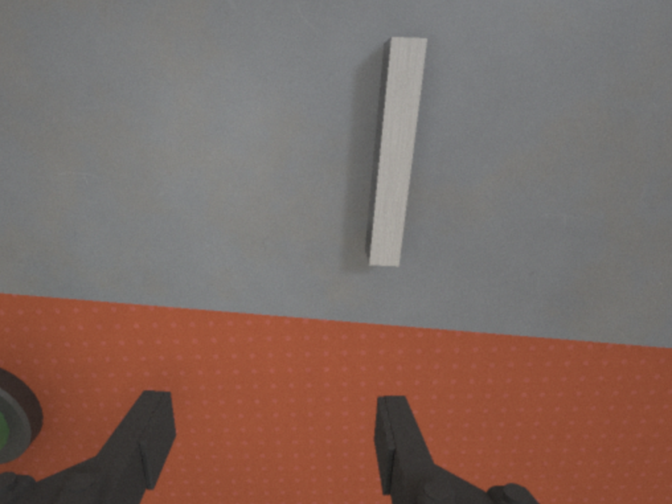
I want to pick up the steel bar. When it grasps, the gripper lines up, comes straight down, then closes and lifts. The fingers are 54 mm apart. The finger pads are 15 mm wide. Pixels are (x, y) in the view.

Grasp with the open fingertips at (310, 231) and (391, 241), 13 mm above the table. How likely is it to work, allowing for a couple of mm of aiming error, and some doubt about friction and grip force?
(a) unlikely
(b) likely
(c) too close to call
a
